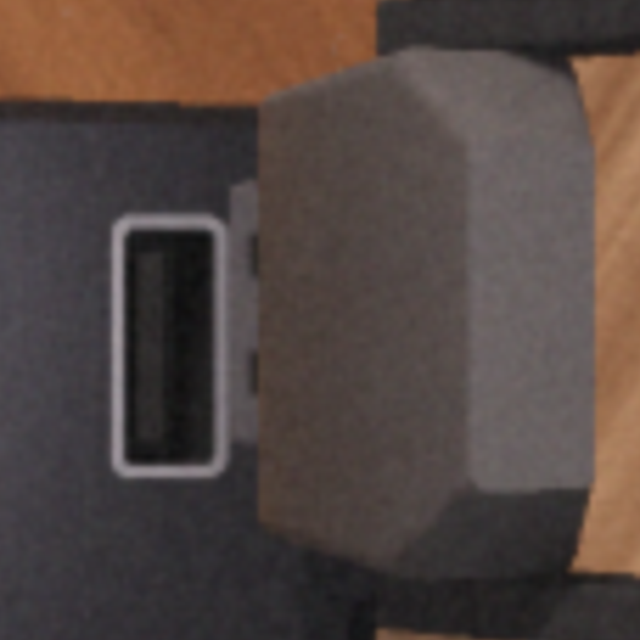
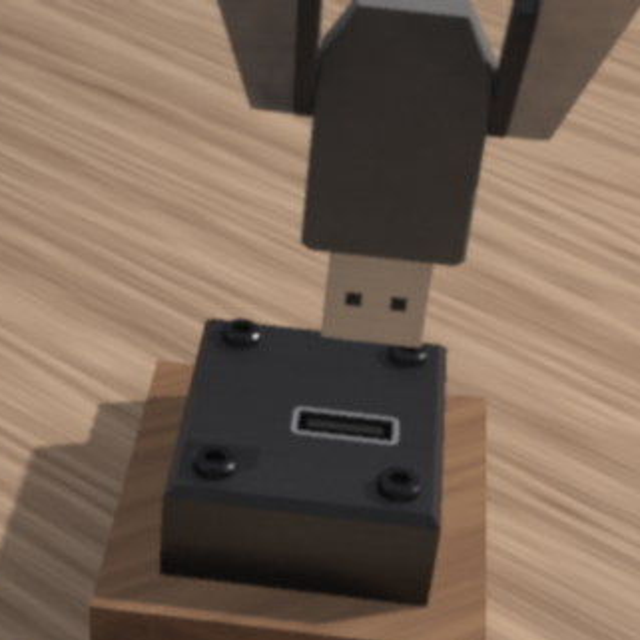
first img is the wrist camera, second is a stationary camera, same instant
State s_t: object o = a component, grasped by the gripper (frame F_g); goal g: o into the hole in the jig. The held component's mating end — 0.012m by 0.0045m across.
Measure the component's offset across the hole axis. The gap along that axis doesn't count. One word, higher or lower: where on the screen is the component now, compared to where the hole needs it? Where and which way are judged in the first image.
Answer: higher

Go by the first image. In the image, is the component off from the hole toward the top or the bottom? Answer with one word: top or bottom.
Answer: top

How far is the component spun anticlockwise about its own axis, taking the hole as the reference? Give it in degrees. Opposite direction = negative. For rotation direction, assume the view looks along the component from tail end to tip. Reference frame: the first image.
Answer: 0.2

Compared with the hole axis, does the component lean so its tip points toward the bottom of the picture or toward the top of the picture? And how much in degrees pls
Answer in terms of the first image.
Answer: 0.0 degrees
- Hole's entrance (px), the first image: [169, 346]
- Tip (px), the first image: [276, 314]
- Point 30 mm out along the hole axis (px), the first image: [300, 354]
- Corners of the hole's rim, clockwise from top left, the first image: [124, 227], [215, 228], [214, 464], [123, 466]
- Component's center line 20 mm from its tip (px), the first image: [383, 314]
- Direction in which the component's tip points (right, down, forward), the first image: [-0.33, 0.00, 0.95]
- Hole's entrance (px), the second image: [345, 425]
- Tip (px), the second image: [371, 333]
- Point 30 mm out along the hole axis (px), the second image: [372, 211]
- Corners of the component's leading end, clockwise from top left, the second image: [322, 318], [421, 329], [420, 349], [320, 337]
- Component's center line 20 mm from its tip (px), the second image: [391, 180]
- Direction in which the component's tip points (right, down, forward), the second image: [-0.07, 0.76, 0.64]
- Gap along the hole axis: 15.2 mm
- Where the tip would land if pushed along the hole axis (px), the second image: [357, 437]
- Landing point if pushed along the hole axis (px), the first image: [212, 314]
